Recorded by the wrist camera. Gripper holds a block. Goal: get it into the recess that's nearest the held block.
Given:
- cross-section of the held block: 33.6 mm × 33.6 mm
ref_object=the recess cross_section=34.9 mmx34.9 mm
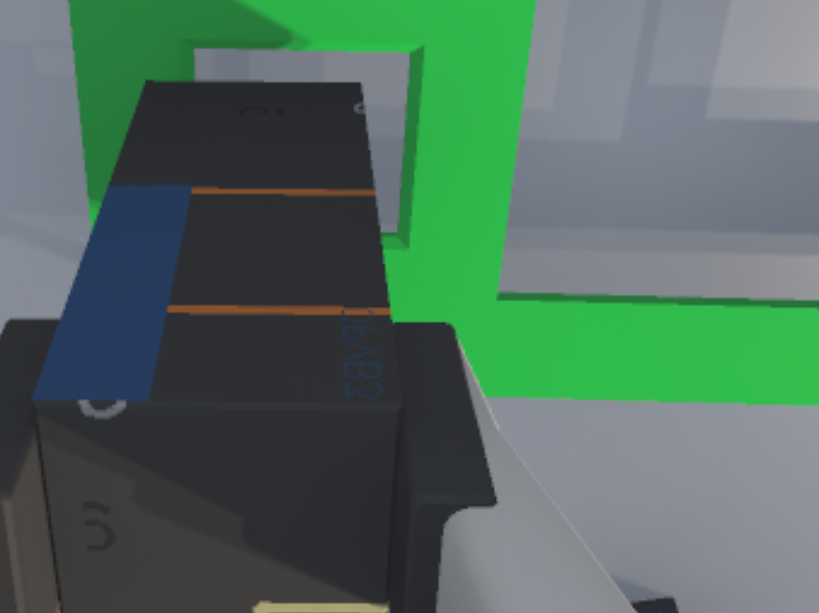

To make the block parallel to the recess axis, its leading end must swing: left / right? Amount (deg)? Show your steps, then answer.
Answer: Leading end at (254, 176)
50 mm back along its center line: (237, 363)
If it were straight, that would be at (229, 376)
The difference has a component of 6.9 px right
At about 8.21 px/mm, that's 6.9 / 8.21 = 0.8 mm
Its tail end leans asin(0.8 / 50) = 1° that way, so its leading end points left
Final answer: right, 1°
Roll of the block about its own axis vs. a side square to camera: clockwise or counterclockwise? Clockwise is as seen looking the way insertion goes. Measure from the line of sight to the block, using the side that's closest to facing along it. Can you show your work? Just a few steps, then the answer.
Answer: Across its leading end, its midline runs from (154, 175) to (354, 177)
Square to the camera, that would run from (154, 167) to (353, 185)
So it's rolled about 5° counterclockwise
Final answer: counterclockwise
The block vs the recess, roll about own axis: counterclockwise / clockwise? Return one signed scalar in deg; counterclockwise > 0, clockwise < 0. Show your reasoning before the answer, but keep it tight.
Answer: Across its leading end, its midline runs from (154, 175) to (354, 177)
Matched to the recess, that would run from (154, 174) to (354, 177)
So it's rolled about 0°
Final answer: 0
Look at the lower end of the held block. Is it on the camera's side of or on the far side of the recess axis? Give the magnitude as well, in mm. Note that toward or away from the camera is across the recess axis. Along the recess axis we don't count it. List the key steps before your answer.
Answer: Leading end at (254, 176), recess at (300, 150)
Gap along the axis ≈ 6.2 mm
Pushed straight in, it lands at (256, 158)
Its miss has a component of 11.9 px away from the camera
Scale that way ≈ 5.24 px/mm
Offset = 11.9 / 5.24 = 2.3 mm
Final answer: far side, 2.3 mm
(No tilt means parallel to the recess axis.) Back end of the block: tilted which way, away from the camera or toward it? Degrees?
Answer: Toward the camera, 2°
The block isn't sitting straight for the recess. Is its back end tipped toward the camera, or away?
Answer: Toward
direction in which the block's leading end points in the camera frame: [0.01, -0.46, 0.89]
